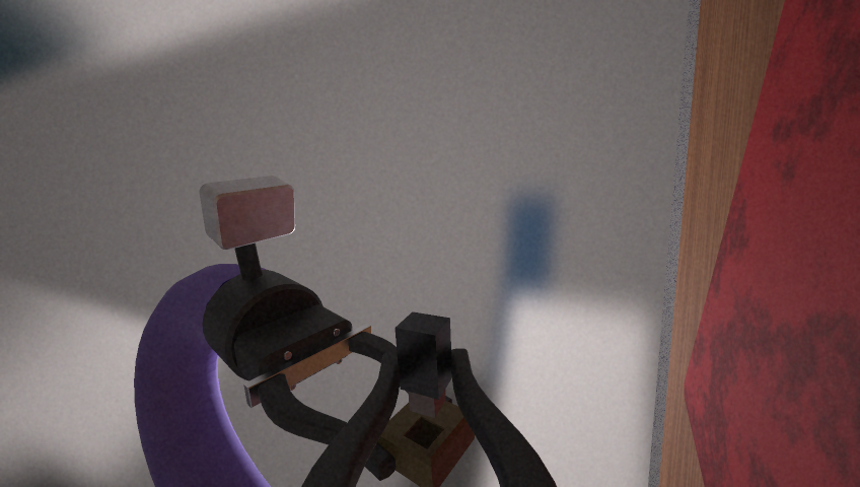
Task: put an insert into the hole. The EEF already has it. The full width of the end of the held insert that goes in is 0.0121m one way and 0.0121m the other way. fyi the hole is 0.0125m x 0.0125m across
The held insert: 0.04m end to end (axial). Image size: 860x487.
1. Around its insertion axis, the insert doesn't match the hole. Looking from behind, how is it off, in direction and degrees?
Counter-clockwise by 12°
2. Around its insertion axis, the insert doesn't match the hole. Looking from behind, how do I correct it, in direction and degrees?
Clockwise by 12°
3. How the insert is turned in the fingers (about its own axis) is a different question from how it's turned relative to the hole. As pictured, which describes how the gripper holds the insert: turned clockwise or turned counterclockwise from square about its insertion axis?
It's held turned clockwise from square.
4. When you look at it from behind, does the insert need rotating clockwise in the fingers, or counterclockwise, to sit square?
counterclockwise
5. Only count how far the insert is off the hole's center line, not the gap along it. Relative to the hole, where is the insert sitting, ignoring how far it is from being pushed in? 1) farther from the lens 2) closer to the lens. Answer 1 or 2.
1
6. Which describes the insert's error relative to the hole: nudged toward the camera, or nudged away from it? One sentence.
It's nudged away from the camera.
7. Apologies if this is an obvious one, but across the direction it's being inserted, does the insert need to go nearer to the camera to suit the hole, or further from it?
nearer
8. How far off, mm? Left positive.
-2.5 mm
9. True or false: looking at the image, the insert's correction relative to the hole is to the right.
False
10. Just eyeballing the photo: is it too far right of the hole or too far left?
It's too far right.
